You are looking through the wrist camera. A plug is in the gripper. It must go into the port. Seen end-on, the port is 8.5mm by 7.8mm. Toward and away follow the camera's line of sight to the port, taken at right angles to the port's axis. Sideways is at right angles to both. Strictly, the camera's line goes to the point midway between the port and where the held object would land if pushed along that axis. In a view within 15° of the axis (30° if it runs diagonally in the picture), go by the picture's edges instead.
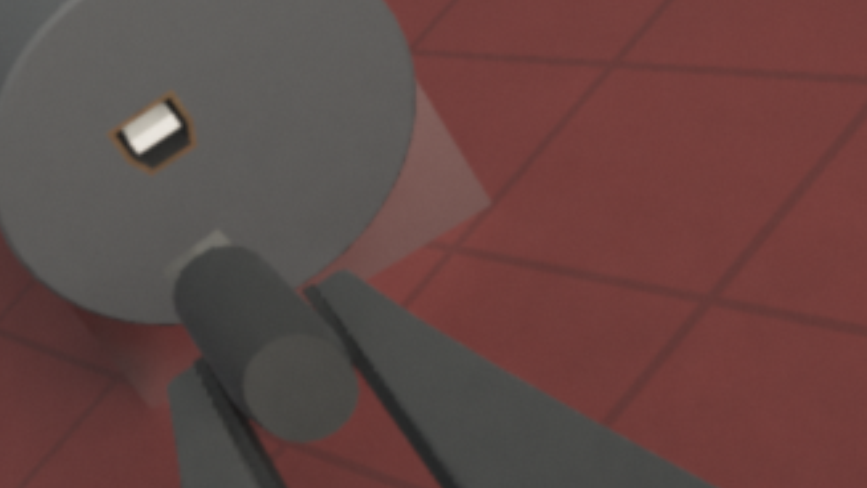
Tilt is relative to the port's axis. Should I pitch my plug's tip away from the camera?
No.
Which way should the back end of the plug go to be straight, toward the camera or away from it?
Away from the camera, by 17°.
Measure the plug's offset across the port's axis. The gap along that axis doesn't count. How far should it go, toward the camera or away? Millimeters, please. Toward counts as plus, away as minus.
+3 mm
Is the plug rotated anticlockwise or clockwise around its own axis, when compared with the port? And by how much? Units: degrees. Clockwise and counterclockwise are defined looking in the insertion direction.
2° anticlockwise
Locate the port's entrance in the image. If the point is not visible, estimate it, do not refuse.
(156, 136)
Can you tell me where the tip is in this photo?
(207, 272)
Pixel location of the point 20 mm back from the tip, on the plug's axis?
(244, 318)
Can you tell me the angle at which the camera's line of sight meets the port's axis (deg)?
30
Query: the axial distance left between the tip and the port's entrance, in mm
30
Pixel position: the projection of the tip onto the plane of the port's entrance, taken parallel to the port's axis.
(141, 165)
